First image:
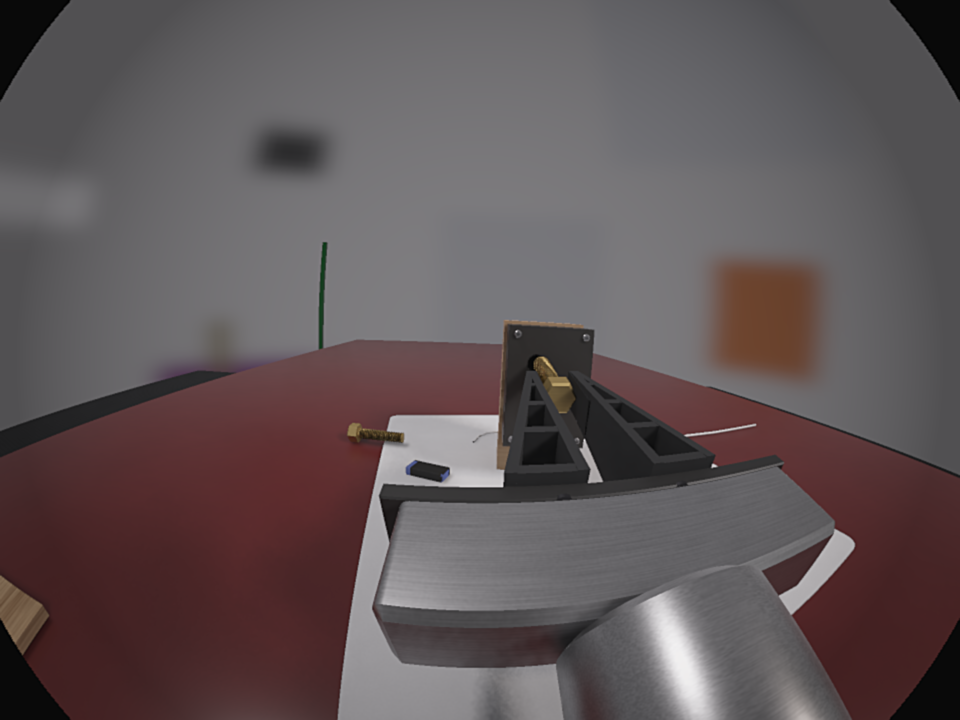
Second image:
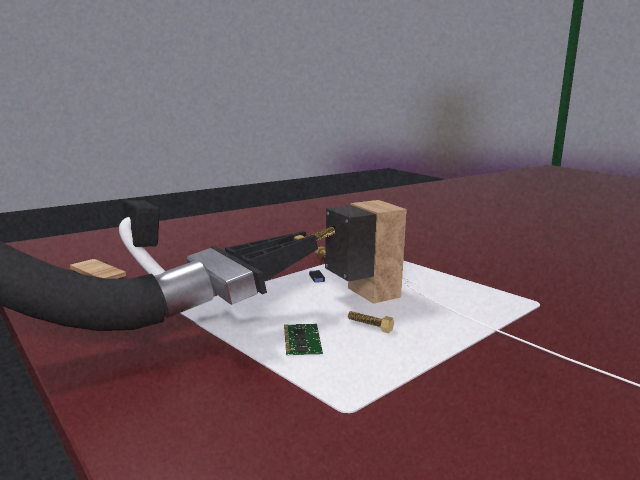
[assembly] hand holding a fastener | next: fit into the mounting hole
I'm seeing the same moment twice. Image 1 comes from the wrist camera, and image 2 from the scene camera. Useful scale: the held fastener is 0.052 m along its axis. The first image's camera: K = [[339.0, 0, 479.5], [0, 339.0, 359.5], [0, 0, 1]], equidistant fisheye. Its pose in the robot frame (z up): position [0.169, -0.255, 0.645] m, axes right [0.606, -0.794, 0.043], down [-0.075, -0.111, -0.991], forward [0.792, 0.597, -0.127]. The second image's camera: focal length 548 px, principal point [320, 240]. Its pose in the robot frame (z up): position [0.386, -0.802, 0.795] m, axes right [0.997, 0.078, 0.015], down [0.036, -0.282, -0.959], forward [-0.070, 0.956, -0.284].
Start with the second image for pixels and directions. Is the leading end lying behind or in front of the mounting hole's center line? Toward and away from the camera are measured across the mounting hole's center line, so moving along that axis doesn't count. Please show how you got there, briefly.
Leading end at [332, 230], mounting hole at [333, 229]
Gap along the axis ≈ 2.0 mm
Pushed straight in, it lands at [334, 230]
Its miss has a component of 1.2 px toward the viewer
Scale that way ≈ 0.42 px/mm
Offset = 1.2 / 0.42 = 2.9 mm
Answer: In front

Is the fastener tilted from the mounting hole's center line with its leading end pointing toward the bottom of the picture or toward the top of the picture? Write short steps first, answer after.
Leading end at [332, 230]
20 mm back along its center line: [319, 235]
If it were straight, that would be at [318, 232]
The difference has a component of 3.2 px toward the bottom of the picture
At about 0.84 px/mm, that's 3.2 / 0.84 = 3.8 mm
Its back end leans asin(3.8 / 20) = 11° that way, so its leading end points toward the top of the picture
Answer: Up
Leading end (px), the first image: [541, 364]
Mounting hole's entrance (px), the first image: [536, 364]
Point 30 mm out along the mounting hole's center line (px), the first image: [542, 371]
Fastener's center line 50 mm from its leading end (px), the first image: [558, 397]
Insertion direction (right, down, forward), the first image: [0.05, -0.12, 0.99]
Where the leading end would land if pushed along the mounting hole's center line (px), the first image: [540, 363]
